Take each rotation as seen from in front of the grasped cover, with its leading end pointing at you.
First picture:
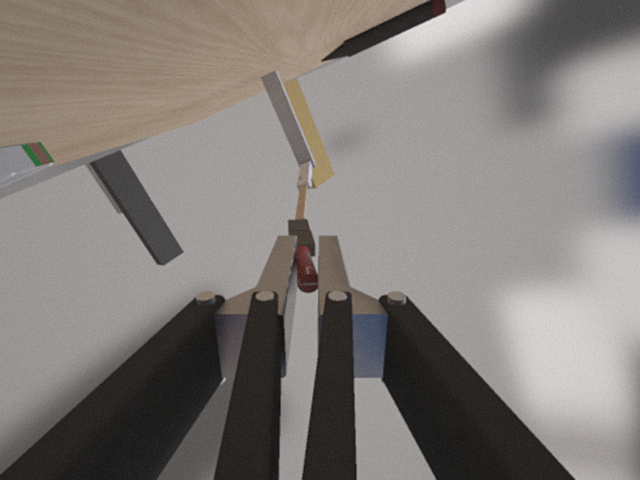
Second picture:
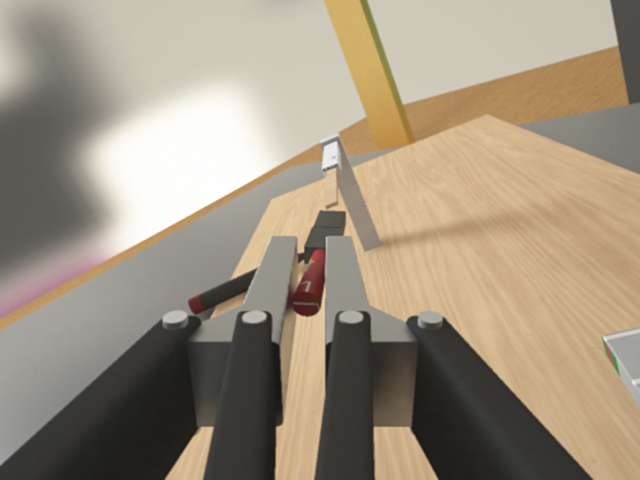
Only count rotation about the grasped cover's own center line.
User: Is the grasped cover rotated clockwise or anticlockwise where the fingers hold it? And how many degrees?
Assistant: Clockwise, 0.2°
